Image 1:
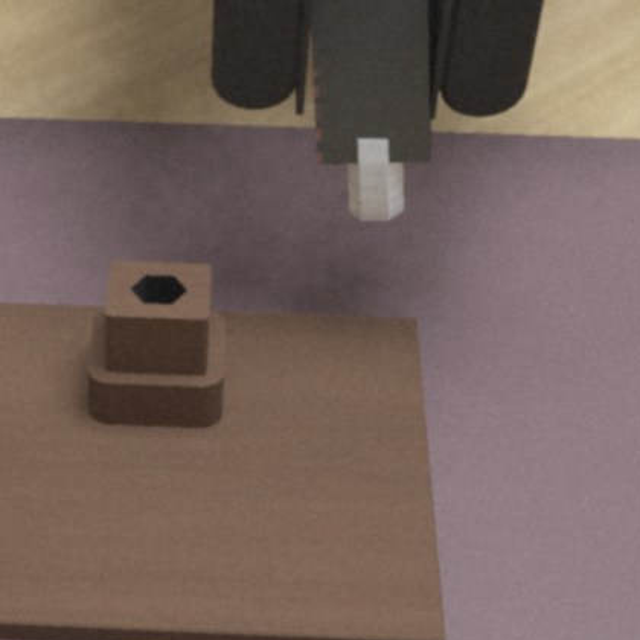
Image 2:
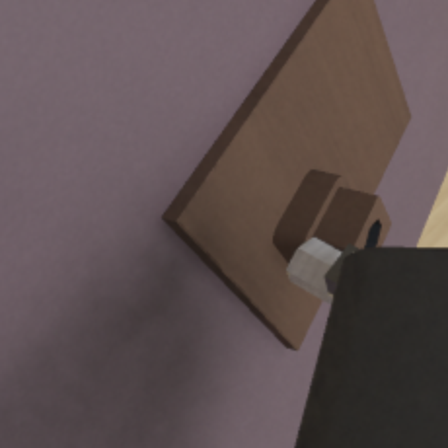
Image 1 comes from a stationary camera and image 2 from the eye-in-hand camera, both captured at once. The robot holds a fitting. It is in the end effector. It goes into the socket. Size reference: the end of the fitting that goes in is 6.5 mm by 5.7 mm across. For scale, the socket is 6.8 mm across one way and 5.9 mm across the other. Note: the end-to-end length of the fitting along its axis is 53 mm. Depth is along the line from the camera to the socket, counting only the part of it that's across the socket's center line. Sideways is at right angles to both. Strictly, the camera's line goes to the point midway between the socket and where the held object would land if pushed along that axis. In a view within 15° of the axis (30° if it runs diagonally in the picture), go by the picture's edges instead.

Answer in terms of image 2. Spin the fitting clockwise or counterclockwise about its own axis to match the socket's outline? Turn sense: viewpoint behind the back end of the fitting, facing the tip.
Counterclockwise
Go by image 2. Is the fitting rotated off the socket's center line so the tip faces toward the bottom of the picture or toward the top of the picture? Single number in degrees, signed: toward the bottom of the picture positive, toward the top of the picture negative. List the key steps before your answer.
Tip at (301, 258)
10 mm back along its center line: (358, 290)
If it were straight, that would be at (364, 274)
The difference has a component of 17.4 px toward the bottom of the picture
At about 7.95 px/mm, that's 17.4 / 7.95 = 2.2 mm
Its back end leans asin(2.2 / 10) = 13° that way, so its tip points toward the top of the picture
Final answer: -13
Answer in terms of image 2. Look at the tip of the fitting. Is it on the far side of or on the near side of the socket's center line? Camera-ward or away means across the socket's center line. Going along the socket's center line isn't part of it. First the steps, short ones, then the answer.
Image 2: tip at (301, 258), socket at (373, 236)
Image 1: tip at (376, 211), socket at (158, 289)
Let g be the gap along the axis, d the offset away from image 2's camera, and s the offset downward in image 2
s ≈ 5.7 mm
In image 2 it looks -8.9 mm out along the axis: 0.93 g + 0.37 d - 0.01 s = -8.9
In image 1 it looks 26.1 mm across the axis (right is positive): -0.96 d - 0.29 s = 26.1
Solving: g = 2.0 mm, d = -28.9 mm
Final answer: Near side
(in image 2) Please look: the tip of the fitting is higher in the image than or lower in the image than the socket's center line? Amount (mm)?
Lower, 5.7 mm
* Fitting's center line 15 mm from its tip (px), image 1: (372, 93)
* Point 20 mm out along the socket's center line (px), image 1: (161, 141)
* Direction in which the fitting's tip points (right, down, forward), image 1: [0.09, 0.89, 0.46]
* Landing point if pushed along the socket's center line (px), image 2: (288, 255)
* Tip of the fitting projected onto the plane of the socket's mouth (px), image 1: (375, 225)
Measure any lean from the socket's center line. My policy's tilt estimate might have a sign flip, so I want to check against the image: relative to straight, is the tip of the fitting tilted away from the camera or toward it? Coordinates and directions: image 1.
The tip is tilted toward the camera.
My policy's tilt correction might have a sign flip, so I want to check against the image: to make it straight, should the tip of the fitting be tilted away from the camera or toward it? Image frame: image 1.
The tip should be tilted away from the camera.
